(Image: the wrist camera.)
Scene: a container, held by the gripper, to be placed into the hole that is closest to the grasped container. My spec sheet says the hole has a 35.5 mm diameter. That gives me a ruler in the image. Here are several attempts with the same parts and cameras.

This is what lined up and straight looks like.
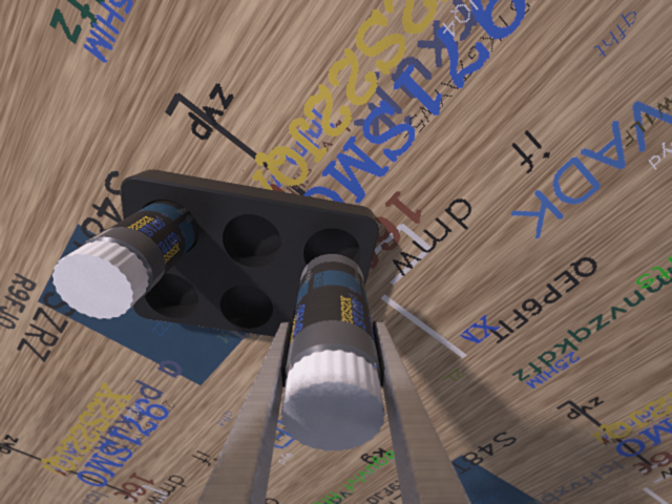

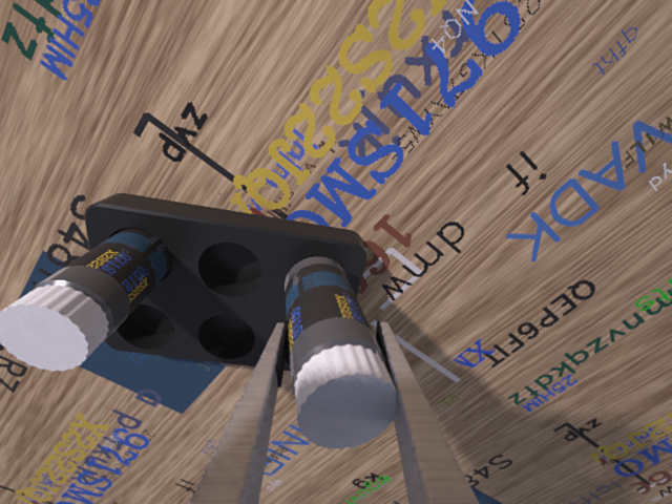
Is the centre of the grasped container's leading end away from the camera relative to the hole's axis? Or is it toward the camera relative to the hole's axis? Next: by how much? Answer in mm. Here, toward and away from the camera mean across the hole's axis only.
toward, 8 mm
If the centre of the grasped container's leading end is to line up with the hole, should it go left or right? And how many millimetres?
right, 1 mm
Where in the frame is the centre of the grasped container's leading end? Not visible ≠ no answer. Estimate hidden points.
[315, 283]
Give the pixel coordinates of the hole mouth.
[316, 283]
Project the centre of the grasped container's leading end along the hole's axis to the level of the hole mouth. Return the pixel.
[316, 271]

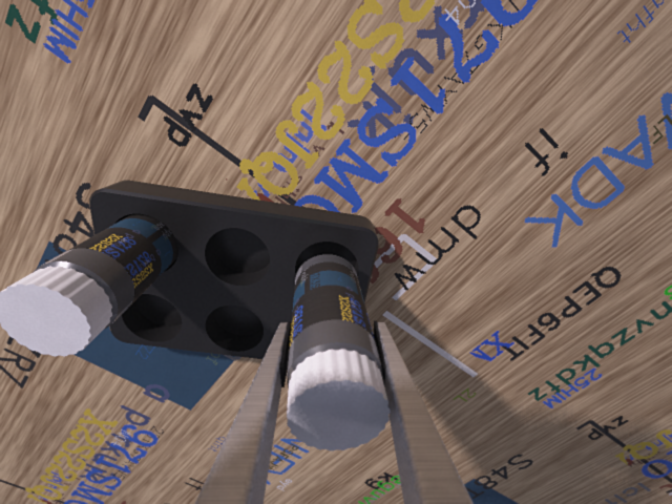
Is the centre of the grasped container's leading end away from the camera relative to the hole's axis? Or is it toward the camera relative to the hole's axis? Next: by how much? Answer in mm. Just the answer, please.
away, 1 mm
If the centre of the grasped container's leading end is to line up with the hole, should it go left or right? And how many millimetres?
0 mm
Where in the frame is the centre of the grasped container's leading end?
[326, 280]
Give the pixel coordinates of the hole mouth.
[326, 270]
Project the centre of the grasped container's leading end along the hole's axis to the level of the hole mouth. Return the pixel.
[326, 272]

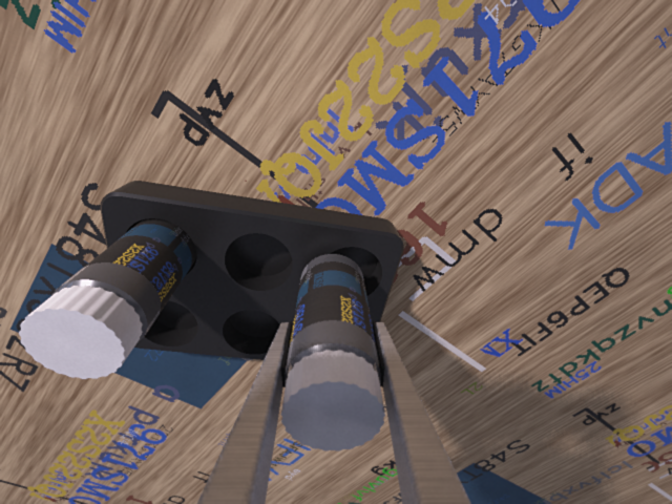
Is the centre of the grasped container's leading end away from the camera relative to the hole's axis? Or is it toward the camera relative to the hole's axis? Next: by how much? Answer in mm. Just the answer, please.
toward, 2 mm
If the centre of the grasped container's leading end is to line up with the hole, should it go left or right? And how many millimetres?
right, 10 mm
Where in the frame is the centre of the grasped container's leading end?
[332, 279]
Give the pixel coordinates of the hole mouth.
[350, 275]
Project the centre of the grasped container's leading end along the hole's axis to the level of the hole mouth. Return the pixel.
[331, 275]

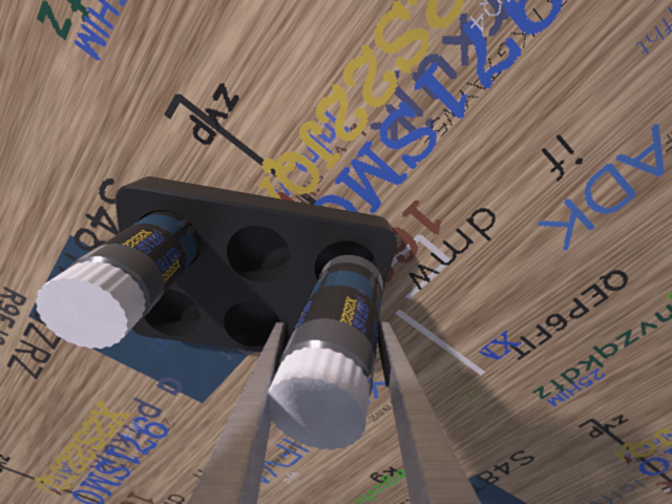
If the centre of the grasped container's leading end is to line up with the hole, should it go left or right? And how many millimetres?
left, 3 mm
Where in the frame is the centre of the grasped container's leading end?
[351, 281]
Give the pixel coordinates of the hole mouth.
[345, 269]
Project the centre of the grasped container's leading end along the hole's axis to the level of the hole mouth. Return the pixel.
[350, 268]

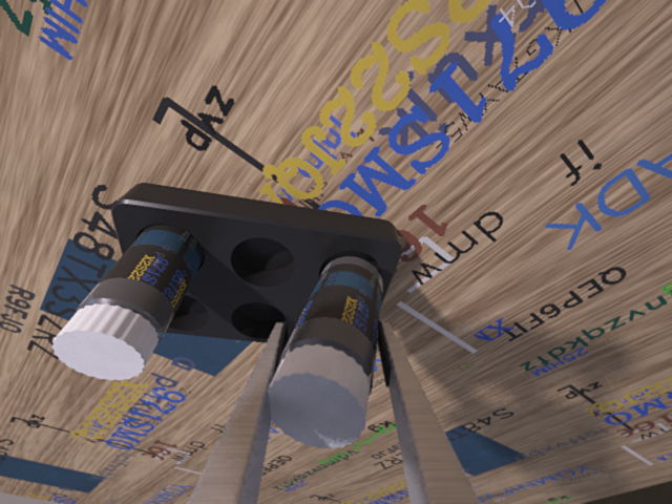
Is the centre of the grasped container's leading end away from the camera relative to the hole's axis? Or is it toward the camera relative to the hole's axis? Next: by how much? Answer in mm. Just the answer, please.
toward, 6 mm
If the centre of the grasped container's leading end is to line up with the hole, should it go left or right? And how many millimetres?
left, 1 mm
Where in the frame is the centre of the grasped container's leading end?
[351, 283]
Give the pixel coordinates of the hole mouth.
[349, 275]
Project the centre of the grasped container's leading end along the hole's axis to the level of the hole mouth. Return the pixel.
[350, 267]

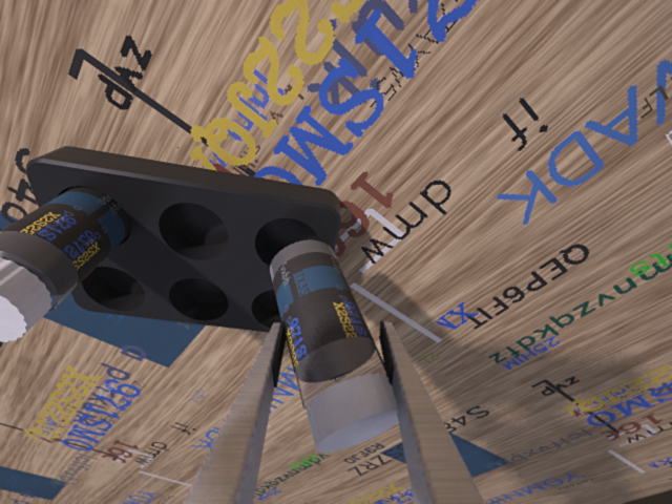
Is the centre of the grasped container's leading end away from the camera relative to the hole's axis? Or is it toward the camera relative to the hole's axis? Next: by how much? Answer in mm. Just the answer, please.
toward, 2 mm
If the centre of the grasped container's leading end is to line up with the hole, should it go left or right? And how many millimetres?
left, 8 mm
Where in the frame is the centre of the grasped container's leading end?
[302, 261]
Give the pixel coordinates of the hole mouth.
[287, 246]
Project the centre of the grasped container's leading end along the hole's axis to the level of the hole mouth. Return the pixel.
[304, 245]

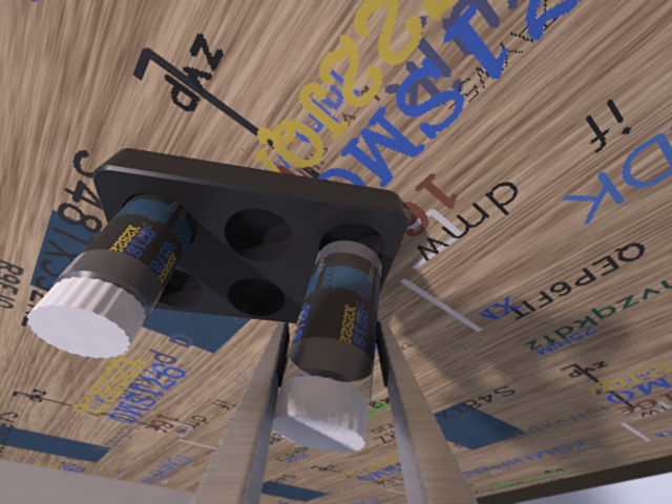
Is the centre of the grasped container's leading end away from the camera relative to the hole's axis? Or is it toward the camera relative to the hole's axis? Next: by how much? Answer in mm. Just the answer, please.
toward, 1 mm
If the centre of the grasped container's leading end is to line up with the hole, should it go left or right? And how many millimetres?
right, 2 mm
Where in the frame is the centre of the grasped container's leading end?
[349, 262]
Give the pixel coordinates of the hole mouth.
[351, 249]
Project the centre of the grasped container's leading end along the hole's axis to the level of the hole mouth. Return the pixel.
[348, 248]
